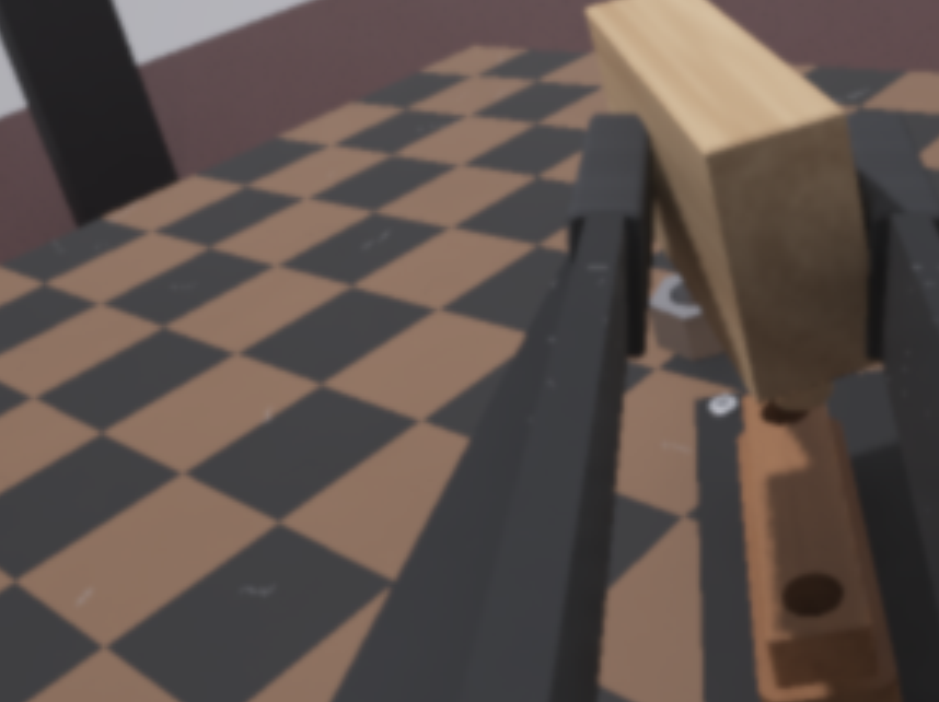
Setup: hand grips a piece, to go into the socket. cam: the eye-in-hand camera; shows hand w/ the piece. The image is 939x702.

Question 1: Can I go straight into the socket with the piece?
No. Swing the piece's rear end 2° away from the viewer, pivoting on its bottom. Roll it 15° clockwise, as seen from its rear end. Move the piece 2.1 mm to the right and 0.8 mm away from the viewer. Then slide it straight in.

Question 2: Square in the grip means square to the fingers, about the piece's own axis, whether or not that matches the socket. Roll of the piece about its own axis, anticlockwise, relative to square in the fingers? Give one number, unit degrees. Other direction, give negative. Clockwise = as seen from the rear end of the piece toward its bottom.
16
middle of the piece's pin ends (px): [747, 314]
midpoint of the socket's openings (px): [797, 492]
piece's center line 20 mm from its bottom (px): [718, 175]
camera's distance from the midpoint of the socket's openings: 17.6 cm
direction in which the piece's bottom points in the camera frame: [0.20, 0.89, 0.40]
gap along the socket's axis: 29.0 mm
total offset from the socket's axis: 2.3 mm
